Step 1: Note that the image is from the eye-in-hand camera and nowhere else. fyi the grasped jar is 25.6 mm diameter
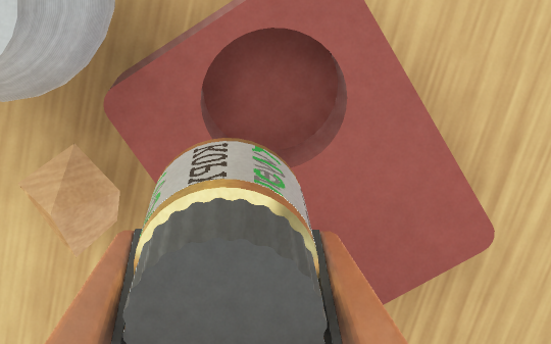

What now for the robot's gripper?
Shift the grasped jar 10.3 mm right and 10.3 mm towards the camera. Then push it straight in.

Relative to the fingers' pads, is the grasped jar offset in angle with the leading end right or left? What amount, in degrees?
right, 0.7 deg
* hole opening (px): [273, 101]
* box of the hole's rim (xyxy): [200, 28, 346, 169]
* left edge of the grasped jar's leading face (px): [165, 211]
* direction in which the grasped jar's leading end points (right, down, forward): [0.02, -0.32, 0.95]

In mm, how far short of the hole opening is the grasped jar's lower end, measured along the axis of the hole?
Can't tell exactly from nearly end-on: probably 18 to 33 mm. A side view would settle it.
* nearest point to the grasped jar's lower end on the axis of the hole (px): [283, 142]
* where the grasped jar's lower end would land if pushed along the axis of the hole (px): [228, 154]
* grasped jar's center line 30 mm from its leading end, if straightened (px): [227, 296]
